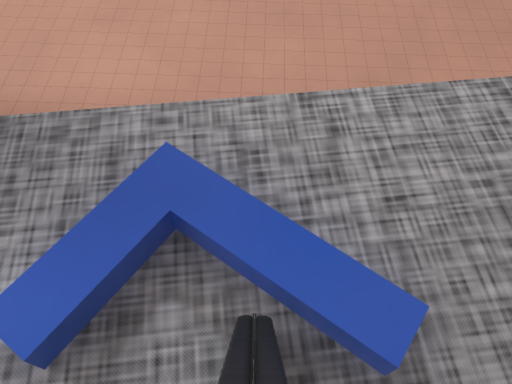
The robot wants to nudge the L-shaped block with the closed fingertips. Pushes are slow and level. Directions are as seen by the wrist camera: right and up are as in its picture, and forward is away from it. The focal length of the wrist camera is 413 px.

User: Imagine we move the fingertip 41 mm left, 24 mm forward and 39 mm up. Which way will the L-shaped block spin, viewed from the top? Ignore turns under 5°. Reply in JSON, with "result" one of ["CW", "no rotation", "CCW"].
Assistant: {"result": "no rotation"}

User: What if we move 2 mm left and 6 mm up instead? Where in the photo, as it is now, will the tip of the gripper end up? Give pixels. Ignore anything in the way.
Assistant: [249, 306]

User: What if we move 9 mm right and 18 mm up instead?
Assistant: [280, 271]
